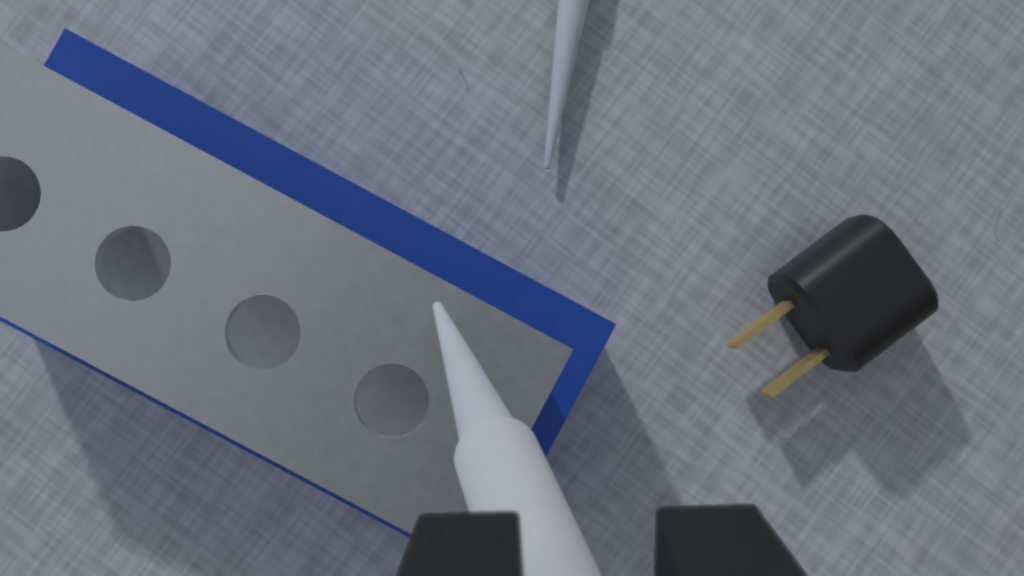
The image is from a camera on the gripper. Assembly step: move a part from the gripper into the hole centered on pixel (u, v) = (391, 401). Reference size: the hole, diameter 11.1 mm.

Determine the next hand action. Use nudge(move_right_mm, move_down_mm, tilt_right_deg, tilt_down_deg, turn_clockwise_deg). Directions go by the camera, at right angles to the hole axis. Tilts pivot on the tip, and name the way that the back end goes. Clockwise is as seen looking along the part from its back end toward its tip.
nudge(-7.0, 13.9, -10, -24, 0)
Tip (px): [437, 306]
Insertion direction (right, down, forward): [-0.04, 0.03, 1.00]
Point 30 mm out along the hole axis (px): [373, 419]
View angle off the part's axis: 25°
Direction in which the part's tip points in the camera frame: [-0.22, -0.37, 0.90]
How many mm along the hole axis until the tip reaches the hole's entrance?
Unclear when looking along the axis: probably 1 to 17 mm. A look from the side would settle it.
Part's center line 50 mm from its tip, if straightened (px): [422, 297]
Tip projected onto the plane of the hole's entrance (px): [439, 307]
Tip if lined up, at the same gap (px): [387, 405]
